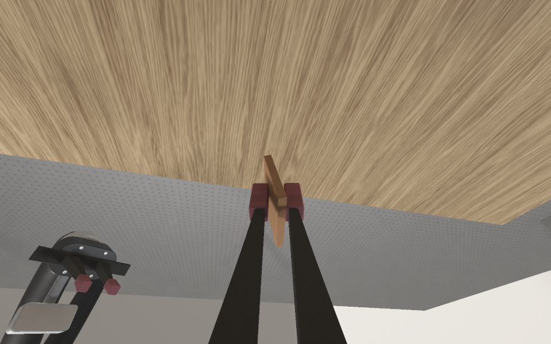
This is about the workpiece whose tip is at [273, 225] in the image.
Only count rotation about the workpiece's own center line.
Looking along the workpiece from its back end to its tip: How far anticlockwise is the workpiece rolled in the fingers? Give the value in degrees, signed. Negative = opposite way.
14
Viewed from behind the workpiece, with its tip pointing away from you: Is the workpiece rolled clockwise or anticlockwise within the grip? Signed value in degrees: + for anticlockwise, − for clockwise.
14
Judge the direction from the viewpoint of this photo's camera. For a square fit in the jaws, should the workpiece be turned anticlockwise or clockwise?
clockwise
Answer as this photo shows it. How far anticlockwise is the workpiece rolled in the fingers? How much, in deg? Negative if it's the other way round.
14
